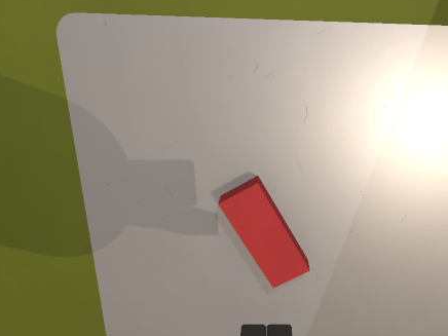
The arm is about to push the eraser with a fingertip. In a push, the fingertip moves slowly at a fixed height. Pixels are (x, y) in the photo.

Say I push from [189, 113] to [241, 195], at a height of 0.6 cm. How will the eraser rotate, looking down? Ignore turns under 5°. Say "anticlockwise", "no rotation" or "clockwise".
no rotation
